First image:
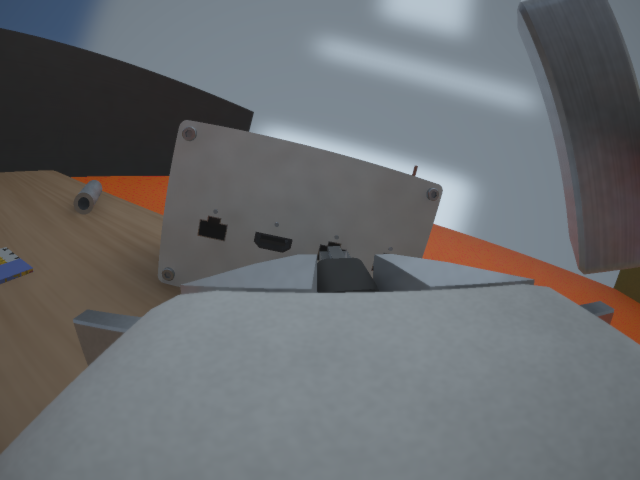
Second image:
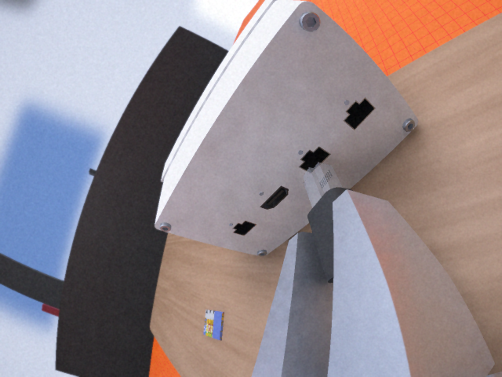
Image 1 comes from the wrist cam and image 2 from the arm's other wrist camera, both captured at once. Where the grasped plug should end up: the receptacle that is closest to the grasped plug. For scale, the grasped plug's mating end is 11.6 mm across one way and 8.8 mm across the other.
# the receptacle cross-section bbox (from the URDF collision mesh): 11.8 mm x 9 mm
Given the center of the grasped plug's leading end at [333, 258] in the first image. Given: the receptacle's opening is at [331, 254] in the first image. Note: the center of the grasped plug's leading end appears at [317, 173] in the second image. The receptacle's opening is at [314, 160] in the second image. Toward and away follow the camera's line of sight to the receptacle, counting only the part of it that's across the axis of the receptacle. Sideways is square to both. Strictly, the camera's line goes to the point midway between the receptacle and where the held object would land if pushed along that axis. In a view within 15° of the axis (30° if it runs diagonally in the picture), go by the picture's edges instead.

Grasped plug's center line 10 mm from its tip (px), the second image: [325, 193]
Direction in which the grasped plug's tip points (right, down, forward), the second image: [-0.11, -0.74, 0.67]
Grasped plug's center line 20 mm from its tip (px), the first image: [341, 278]
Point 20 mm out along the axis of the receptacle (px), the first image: [341, 271]
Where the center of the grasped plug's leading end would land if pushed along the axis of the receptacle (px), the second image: [311, 161]
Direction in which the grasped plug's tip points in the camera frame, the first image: [-0.09, -0.30, 0.95]
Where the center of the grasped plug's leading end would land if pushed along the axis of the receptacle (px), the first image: [330, 252]
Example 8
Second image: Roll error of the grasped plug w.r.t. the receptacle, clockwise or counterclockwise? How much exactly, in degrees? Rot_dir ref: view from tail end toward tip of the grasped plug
14 degrees counterclockwise
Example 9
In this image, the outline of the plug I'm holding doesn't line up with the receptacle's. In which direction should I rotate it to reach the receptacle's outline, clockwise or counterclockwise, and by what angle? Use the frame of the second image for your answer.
Clockwise, 14°.
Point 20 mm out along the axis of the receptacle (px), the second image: [330, 196]
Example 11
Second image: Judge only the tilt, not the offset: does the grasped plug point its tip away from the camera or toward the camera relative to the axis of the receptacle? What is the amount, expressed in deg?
3 degrees toward
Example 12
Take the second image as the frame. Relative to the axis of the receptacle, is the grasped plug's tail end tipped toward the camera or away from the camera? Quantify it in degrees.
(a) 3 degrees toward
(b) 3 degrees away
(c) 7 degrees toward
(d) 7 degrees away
b
